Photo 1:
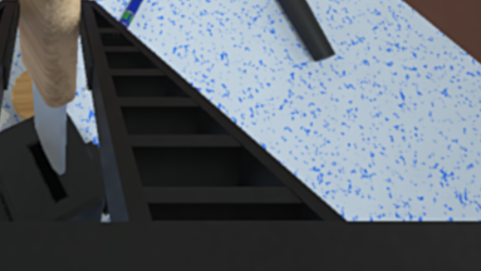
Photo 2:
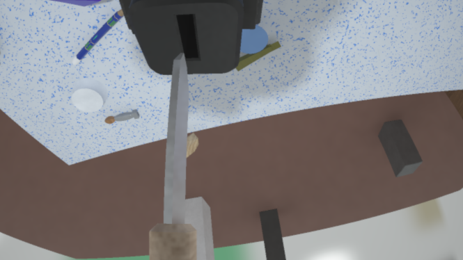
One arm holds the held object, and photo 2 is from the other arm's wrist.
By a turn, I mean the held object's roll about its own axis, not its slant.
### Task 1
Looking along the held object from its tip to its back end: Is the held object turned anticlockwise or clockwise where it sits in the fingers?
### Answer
clockwise
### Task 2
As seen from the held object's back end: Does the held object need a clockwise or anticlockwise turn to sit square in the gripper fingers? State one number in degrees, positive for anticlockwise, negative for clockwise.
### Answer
-27
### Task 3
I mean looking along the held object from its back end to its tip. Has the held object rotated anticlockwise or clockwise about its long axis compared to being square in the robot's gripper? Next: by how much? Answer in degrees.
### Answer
27° anticlockwise
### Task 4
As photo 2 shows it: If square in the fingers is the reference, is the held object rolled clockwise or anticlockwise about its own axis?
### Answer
anticlockwise
